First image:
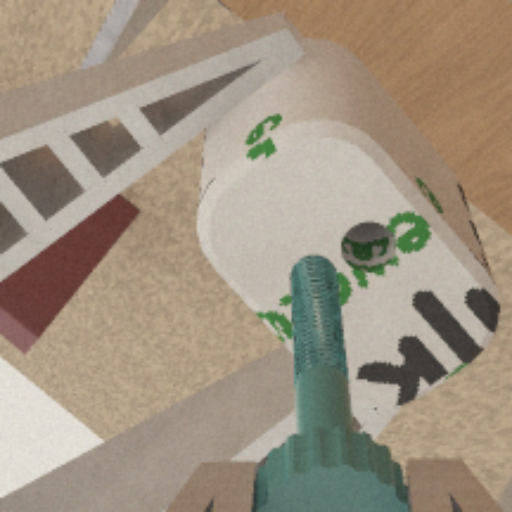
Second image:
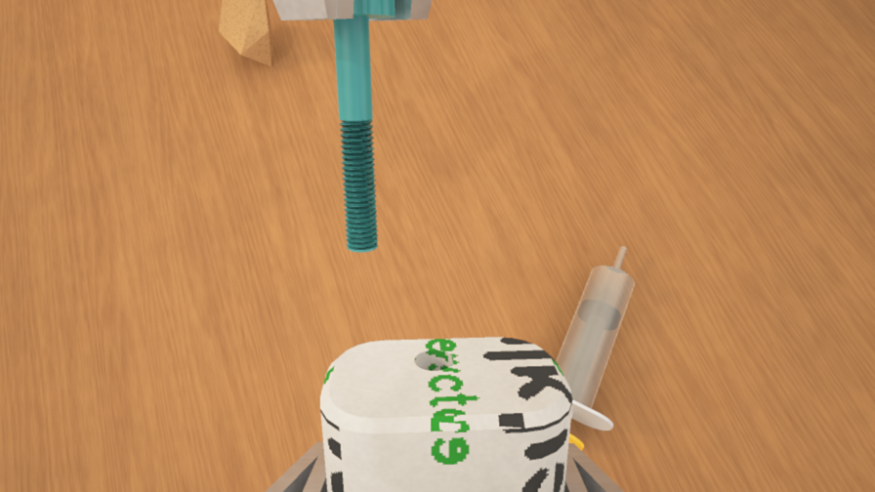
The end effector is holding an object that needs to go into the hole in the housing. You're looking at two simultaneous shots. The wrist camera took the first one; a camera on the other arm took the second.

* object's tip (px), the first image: [313, 274]
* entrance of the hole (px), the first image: [368, 247]
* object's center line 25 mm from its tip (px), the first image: [328, 473]
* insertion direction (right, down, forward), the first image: [-0.03, -0.28, 0.96]
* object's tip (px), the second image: [362, 247]
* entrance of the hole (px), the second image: [434, 360]
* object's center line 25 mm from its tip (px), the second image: [351, 33]
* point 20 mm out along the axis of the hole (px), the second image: [433, 220]
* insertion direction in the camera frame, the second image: [0.00, 0.95, 0.32]
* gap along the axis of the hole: 1.7 cm
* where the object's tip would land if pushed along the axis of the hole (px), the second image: [368, 364]
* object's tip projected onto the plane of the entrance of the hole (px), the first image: [305, 185]
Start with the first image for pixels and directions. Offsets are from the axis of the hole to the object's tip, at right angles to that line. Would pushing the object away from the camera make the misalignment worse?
No
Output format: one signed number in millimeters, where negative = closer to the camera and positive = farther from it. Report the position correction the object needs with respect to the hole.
7
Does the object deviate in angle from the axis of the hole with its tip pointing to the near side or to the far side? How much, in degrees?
0 degrees
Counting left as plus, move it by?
-5 mm
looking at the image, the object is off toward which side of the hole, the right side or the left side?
the left side
